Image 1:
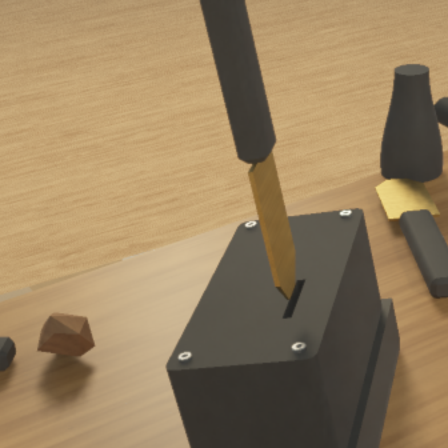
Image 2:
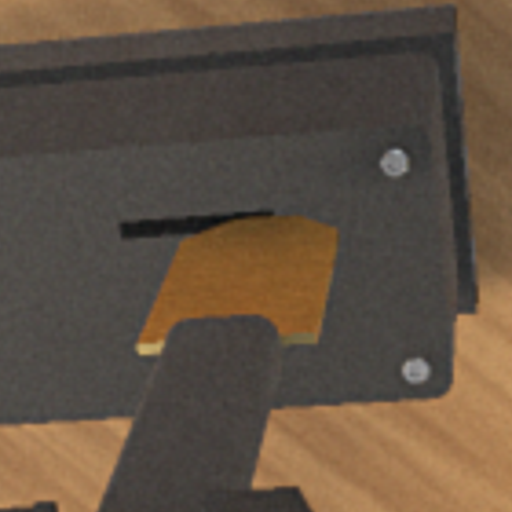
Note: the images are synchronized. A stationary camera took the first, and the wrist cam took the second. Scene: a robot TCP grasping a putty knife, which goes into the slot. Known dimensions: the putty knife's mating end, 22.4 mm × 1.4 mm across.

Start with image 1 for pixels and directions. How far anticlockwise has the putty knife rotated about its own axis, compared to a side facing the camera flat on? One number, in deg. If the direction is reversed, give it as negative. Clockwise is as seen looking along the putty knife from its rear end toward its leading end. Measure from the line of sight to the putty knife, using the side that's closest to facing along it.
-17
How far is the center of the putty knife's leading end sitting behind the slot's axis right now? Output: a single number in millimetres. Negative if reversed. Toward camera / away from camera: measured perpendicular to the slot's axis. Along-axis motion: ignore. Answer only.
-12.5
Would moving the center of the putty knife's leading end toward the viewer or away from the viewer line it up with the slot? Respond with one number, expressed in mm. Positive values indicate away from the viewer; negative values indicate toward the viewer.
12.5
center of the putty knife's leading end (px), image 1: [291, 292]
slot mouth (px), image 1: [294, 298]
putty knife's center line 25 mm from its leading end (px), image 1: [272, 213]
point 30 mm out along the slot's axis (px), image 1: [272, 208]
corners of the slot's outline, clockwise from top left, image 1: [296, 280], [305, 279], [291, 317], [281, 318]
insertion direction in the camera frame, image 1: [0.22, 0.86, 0.46]
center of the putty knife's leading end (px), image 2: [266, 219]
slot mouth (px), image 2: [197, 225]
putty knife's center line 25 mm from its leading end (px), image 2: [244, 287]
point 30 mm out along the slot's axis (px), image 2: [163, 306]
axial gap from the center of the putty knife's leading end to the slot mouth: 8.4 mm
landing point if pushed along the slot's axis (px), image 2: [273, 198]
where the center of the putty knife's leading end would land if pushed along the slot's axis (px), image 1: [297, 317]
